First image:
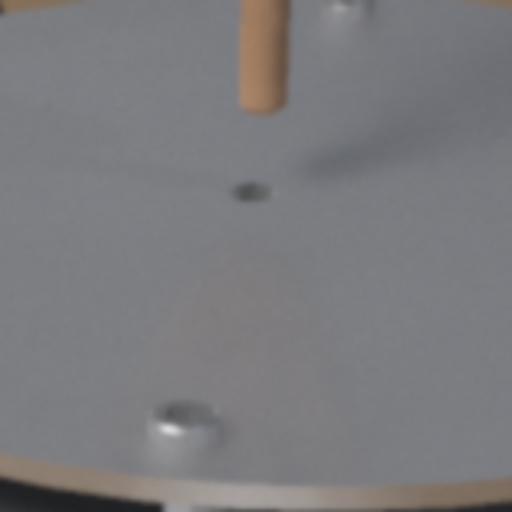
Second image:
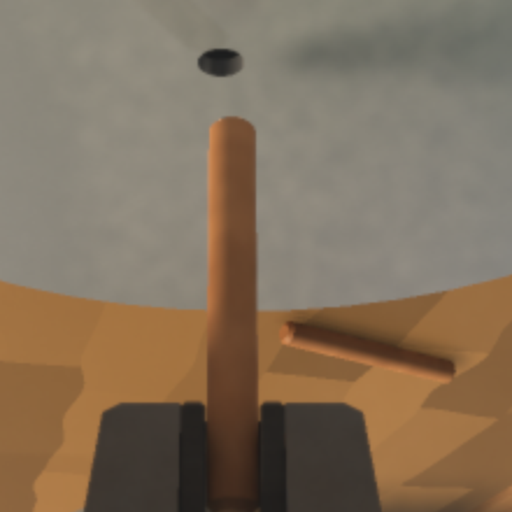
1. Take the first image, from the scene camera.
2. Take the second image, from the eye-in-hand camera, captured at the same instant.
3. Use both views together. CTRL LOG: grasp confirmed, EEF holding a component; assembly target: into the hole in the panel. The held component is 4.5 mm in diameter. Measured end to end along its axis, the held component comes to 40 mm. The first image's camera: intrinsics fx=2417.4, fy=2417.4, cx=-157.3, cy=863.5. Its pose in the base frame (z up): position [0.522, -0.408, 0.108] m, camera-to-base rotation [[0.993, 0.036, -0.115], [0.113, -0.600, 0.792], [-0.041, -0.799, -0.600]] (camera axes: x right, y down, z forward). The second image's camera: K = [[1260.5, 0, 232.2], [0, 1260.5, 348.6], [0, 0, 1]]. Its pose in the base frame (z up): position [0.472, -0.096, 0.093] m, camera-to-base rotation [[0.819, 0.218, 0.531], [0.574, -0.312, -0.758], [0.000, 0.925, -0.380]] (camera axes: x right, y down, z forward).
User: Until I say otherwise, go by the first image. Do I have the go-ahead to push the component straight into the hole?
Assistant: No. Tilt the component's back end 2 degrees right and 3 degrees towards the camera, pivoting on its leading end. Move the component 0.6 mm left and 1.0 mm towards the camera. Then slide it straight in.
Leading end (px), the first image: [263, 111]
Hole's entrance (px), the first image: [251, 192]
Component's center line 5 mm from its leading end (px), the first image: [264, 56]
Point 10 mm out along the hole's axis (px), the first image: [258, 88]
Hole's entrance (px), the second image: [221, 62]
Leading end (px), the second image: [232, 125]
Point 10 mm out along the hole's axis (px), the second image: [220, 149]
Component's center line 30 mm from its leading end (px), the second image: [232, 409]
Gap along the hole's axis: 7.5 mm
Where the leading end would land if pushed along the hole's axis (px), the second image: [232, 60]
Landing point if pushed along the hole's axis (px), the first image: [258, 188]
